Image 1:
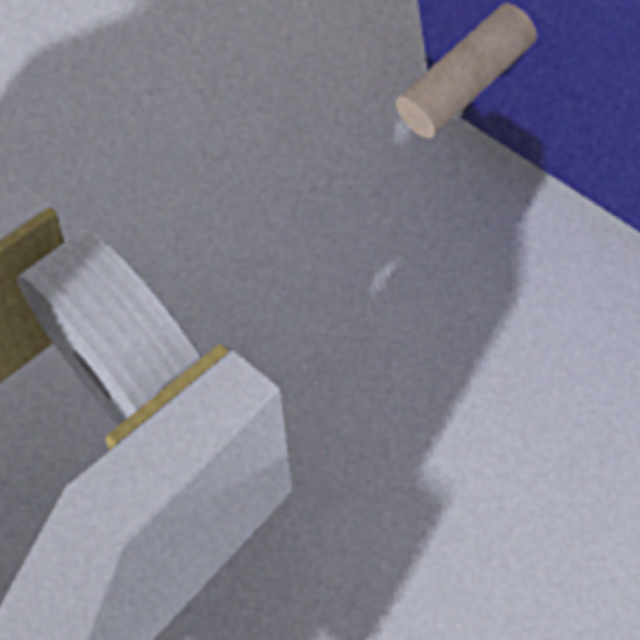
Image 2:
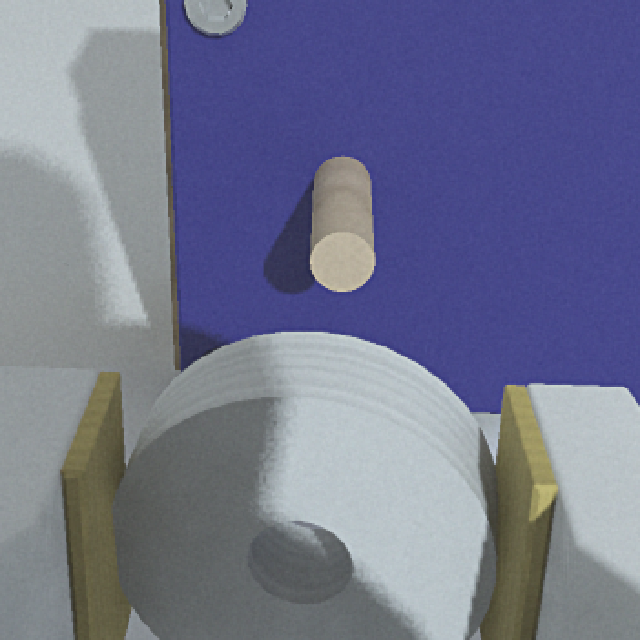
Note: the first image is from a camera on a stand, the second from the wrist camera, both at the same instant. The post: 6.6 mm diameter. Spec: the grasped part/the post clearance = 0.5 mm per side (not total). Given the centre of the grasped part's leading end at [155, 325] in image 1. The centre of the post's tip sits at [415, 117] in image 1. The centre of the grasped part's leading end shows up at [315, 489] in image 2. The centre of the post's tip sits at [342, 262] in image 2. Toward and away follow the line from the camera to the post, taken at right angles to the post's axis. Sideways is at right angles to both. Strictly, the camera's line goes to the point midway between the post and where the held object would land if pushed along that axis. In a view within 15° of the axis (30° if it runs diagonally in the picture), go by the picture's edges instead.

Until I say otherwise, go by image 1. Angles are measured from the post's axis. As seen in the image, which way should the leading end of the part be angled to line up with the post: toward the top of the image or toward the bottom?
top
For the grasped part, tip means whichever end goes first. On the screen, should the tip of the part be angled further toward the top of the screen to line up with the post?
Yes
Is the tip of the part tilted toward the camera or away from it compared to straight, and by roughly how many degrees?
Toward the camera, 3.7°
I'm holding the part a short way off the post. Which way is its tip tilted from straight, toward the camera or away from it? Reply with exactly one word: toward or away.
toward
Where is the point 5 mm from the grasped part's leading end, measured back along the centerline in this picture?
[120, 352]
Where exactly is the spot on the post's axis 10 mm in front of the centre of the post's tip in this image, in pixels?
[361, 167]
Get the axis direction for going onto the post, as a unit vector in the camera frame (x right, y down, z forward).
[0.65, -0.61, 0.45]
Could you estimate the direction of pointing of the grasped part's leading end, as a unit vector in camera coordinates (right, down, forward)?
[0.73, -0.56, 0.39]
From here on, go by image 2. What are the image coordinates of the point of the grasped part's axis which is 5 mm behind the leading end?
[306, 529]
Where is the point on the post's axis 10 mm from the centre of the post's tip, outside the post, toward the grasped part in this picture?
[342, 308]
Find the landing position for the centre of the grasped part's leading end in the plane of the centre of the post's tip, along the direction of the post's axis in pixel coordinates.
[321, 250]
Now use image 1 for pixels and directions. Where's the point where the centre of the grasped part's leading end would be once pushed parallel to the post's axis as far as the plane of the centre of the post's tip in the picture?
[401, 103]
